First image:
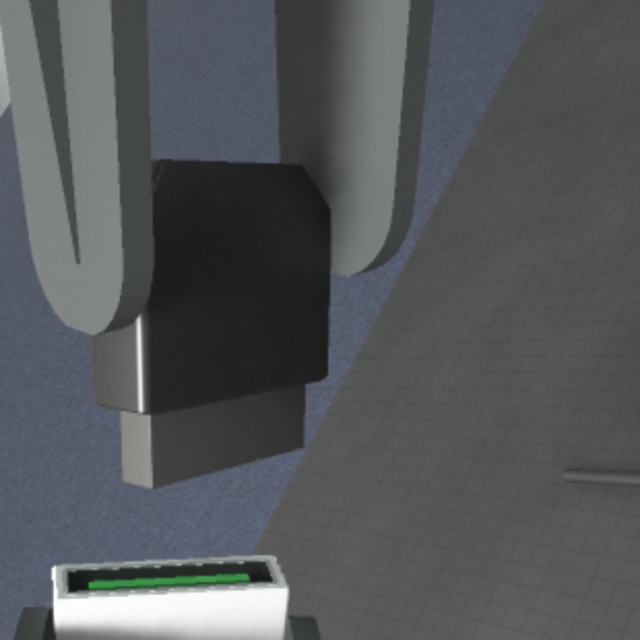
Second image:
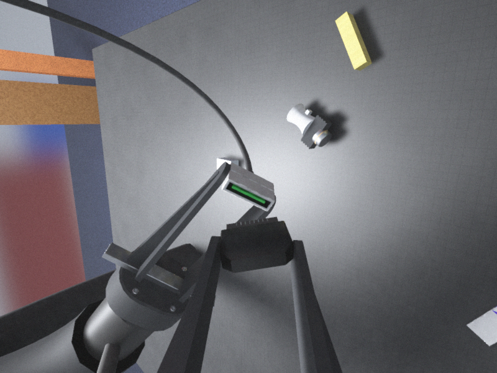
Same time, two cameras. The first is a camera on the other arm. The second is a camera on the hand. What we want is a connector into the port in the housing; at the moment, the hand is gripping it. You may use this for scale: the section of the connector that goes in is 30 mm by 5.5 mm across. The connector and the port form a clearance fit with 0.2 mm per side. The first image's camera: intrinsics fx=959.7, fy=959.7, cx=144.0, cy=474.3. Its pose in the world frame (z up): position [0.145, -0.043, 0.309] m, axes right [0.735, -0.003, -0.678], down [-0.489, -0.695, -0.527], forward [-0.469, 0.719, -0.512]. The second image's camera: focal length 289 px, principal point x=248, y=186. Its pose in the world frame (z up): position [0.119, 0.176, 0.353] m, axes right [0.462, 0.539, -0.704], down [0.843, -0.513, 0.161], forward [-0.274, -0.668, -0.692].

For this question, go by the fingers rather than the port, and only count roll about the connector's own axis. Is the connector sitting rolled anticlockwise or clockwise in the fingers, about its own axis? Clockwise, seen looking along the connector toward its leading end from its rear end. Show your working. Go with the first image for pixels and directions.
Across its leading end, its midline runs from x=204, y=461 to x=234, y=467
Square in the fingers, that would run from x=206, y=460 to x=231, y=468
So it's rolled about 9° anticlockwise
Answer: anticlockwise

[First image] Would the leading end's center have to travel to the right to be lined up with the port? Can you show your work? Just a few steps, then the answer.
Leading end at x=219, y=464, port at x=169, y=576
Gap along the axis ≈ 20.7 mm
Pushed straight in, it lands at x=212, y=592
Its miss has a component of 43.6 px to the right
Scale that way ≈ 6.82 px/mm
Offset = 43.6 / 6.82 = 6.4 mm
Answer: no

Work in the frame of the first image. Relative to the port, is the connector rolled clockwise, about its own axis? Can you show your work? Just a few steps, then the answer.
Across its leading end, its midline runs from x=204, y=461 to x=234, y=467
Matched to the port, that would run from x=215, y=459 to x=222, y=469
So it's rolled about 37° anticlockwise
Answer: no

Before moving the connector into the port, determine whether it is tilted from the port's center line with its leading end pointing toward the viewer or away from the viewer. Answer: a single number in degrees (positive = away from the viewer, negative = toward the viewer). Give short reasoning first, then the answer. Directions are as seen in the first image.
If it were straight, the connector would be seen about 64° from end-on
It's seen about 76° from end-on
Its rear end leans 76 - 64 = 12° away from the viewer, so its leading end points toward the viewer
Answer: -12

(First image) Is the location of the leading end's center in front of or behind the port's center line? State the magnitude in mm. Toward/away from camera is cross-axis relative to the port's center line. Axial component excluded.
in front, 3.6 mm

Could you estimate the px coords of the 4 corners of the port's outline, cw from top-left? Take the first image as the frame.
x=66, y=570, x=265, y=561, x=273, y=582, x=67, y=592

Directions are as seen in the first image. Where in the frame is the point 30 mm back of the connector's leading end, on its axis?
x=218, y=235

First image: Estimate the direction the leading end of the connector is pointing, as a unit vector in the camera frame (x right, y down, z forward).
[0.02, 0.97, 0.25]

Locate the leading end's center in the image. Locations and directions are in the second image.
x=252, y=224

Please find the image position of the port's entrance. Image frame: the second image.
x=248, y=195

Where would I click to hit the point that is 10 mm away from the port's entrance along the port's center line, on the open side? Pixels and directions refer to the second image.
x=248, y=204

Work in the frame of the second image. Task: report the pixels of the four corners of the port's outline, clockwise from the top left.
x=229, y=181, x=271, y=202, x=266, y=208, x=225, y=188

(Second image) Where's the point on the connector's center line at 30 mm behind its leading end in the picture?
x=257, y=252

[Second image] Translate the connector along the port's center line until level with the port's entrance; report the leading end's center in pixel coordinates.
x=252, y=204

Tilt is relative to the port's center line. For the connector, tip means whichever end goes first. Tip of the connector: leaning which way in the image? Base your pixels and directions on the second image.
Left

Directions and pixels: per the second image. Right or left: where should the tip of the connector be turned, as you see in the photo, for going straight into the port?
right
